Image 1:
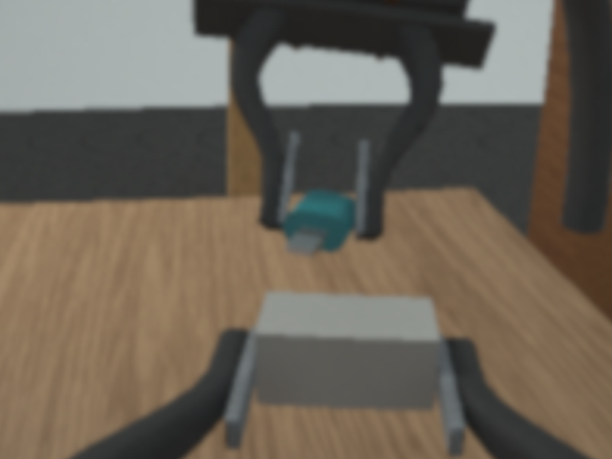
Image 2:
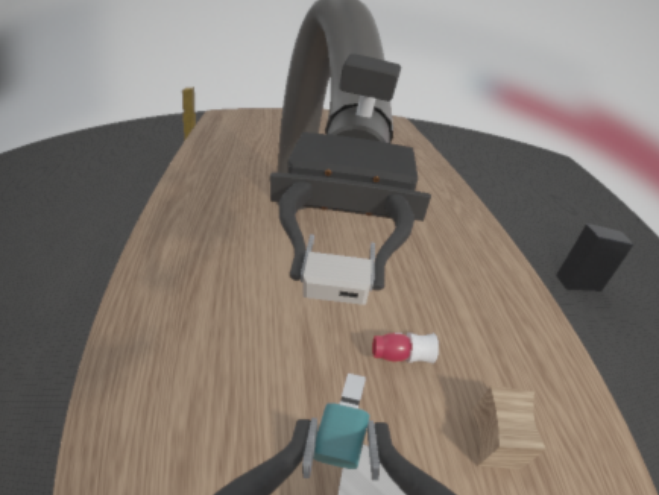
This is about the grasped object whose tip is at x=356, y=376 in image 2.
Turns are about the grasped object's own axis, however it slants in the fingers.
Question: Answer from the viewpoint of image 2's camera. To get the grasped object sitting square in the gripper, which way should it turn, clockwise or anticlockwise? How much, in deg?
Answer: anticlockwise, 0.1°
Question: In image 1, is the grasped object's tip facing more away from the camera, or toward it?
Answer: toward
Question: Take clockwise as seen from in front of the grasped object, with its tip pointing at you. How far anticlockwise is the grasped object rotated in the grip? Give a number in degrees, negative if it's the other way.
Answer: 0.1
